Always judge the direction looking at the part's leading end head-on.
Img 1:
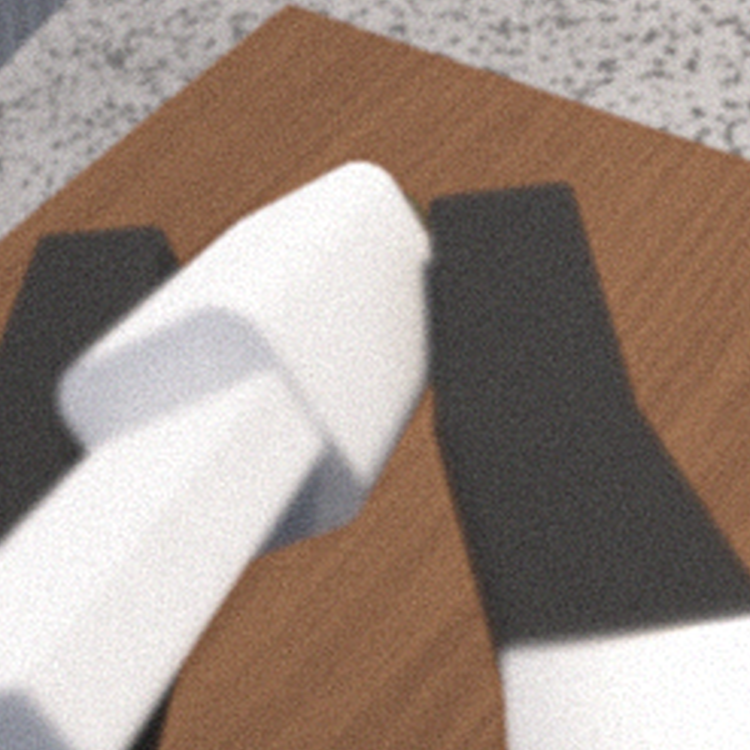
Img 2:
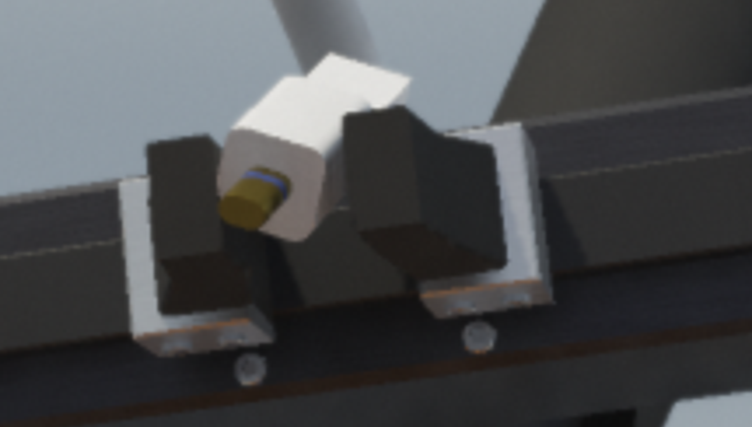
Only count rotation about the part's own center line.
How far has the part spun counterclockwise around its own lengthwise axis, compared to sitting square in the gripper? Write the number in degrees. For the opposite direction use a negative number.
-23
